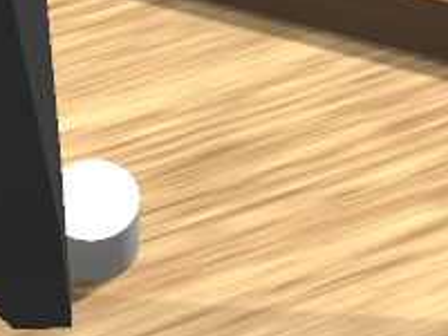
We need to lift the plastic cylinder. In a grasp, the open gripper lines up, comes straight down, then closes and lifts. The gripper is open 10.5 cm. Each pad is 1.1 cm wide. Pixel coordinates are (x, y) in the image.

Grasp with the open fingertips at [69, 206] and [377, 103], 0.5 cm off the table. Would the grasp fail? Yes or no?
Yes
